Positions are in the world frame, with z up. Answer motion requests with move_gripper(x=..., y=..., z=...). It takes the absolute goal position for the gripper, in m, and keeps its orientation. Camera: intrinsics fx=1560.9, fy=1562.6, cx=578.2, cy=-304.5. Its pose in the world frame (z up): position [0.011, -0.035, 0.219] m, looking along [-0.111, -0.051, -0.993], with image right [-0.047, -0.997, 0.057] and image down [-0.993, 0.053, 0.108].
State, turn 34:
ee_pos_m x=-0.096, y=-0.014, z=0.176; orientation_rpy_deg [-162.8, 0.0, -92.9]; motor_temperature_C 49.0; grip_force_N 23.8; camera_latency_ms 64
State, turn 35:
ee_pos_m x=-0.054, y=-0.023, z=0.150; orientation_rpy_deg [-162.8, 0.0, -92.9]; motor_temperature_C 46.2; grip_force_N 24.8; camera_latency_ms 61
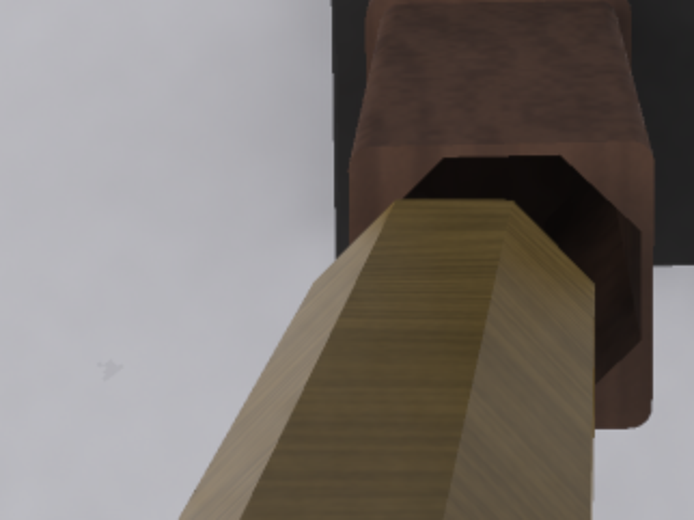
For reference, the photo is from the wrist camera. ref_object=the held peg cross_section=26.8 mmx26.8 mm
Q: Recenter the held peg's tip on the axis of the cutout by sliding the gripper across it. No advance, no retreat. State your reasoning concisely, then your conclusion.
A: Now at x=-0.054, y=-0.023, z=0.150
Move by x=0.000, y=-0.005, z=0.000
x: -0.054 + 0.000 = -0.054
y: -0.023 - 0.005 = -0.028
z: 0.150 + 0.000 = 0.150
So: move_gripper(x=-0.054, y=-0.028, z=0.150)
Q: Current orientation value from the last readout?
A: [-162.8, 0.0, -92.9]
